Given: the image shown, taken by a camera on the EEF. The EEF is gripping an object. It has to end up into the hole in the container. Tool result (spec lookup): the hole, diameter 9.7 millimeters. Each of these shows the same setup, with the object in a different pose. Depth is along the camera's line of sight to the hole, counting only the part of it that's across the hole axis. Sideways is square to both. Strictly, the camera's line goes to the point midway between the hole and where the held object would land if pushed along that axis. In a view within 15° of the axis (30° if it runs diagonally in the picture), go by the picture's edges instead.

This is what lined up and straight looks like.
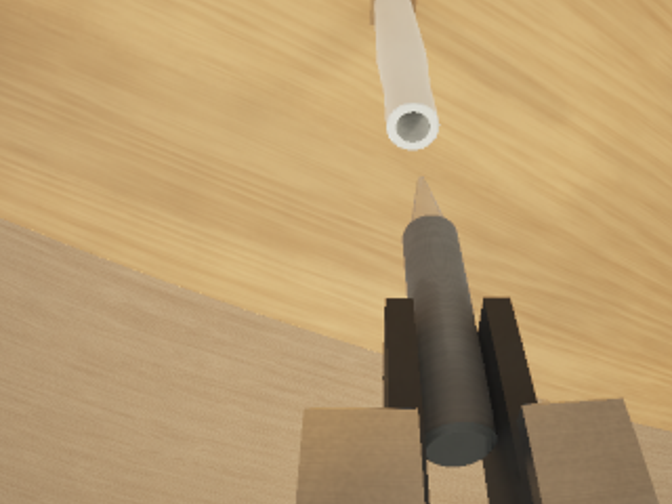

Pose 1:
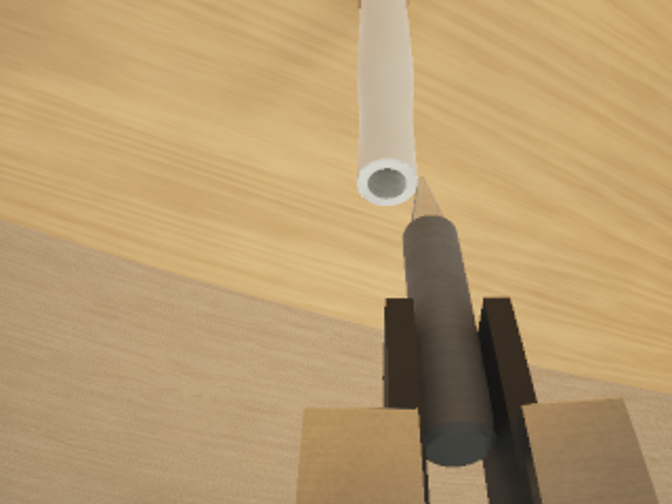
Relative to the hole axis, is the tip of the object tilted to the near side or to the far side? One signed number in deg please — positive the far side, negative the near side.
8
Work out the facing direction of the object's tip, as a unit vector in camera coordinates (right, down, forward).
[0.00, -0.58, 0.81]
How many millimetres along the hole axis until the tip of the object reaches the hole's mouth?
2 mm

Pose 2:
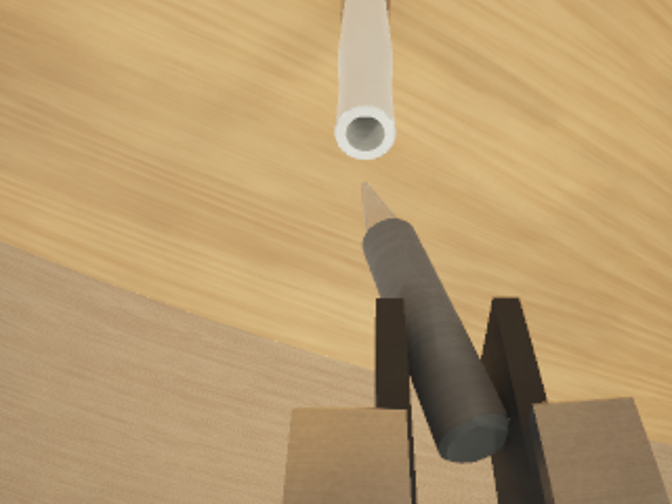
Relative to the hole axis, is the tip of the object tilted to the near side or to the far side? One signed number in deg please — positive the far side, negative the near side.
1
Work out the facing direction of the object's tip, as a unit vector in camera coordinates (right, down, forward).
[-0.22, -0.55, 0.80]
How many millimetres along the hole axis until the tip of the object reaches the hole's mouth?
10 mm

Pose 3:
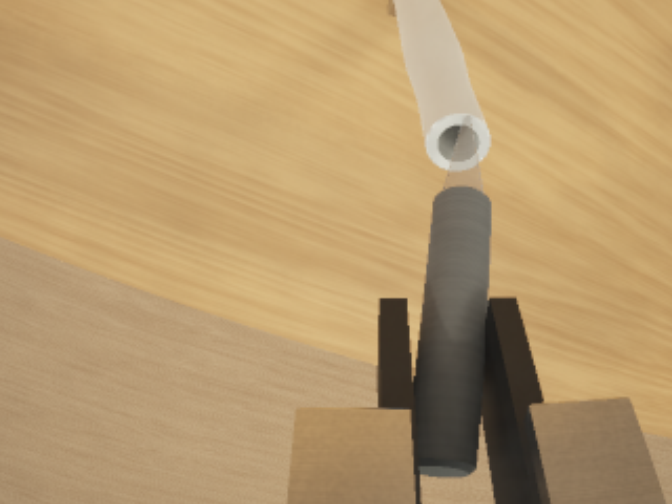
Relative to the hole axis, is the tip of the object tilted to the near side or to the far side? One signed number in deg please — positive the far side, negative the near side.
-16
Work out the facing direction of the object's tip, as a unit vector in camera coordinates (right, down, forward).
[0.14, -0.83, 0.55]
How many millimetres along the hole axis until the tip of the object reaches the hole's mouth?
1 mm

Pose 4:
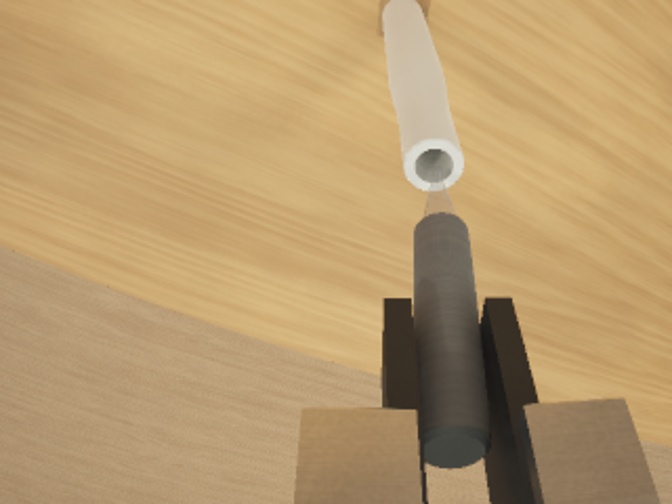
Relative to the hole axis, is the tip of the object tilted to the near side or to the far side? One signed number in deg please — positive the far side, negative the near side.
-1
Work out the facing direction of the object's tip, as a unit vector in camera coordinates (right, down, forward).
[0.06, -0.60, 0.80]
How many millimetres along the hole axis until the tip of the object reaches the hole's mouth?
4 mm

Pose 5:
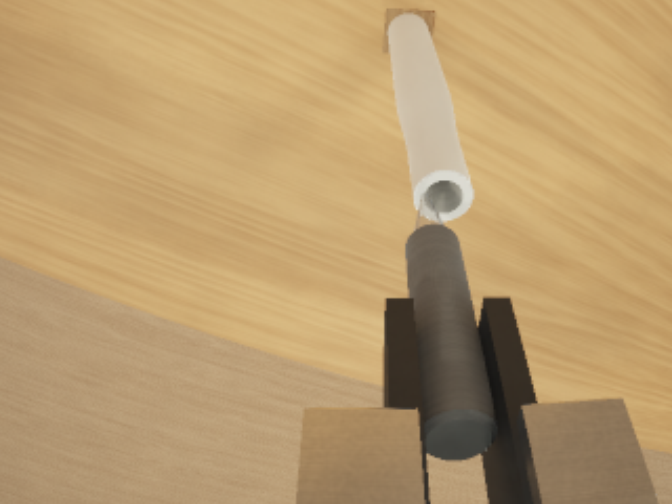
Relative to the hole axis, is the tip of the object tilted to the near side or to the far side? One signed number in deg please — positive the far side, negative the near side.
5
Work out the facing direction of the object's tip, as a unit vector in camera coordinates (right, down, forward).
[0.02, -0.50, 0.86]
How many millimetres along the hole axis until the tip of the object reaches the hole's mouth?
0 mm

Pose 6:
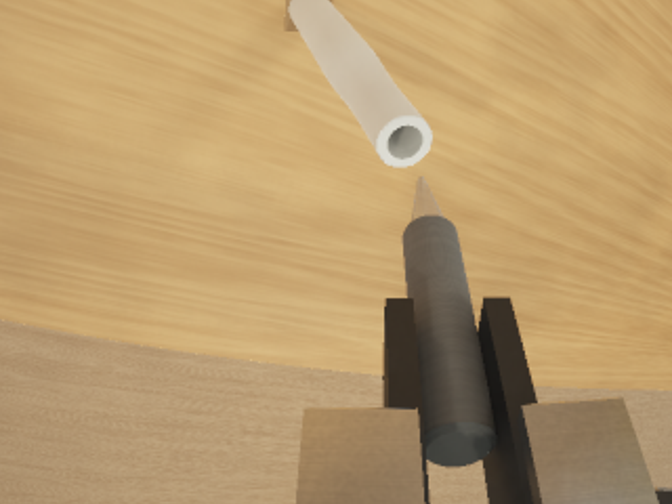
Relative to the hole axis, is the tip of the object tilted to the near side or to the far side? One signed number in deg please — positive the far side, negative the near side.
8
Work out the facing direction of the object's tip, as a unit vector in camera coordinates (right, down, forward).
[0.00, -0.58, 0.81]
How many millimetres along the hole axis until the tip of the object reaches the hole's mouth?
13 mm

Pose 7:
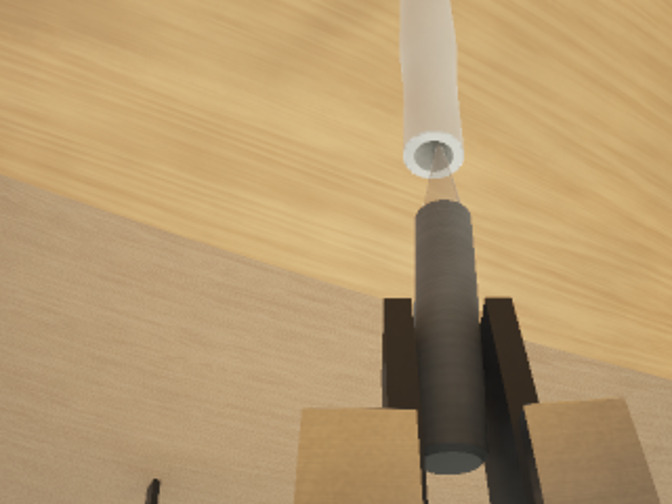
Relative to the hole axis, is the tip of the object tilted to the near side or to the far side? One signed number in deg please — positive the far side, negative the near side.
0
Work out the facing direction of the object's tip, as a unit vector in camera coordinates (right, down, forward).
[0.06, -0.71, 0.70]
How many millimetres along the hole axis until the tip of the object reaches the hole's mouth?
4 mm
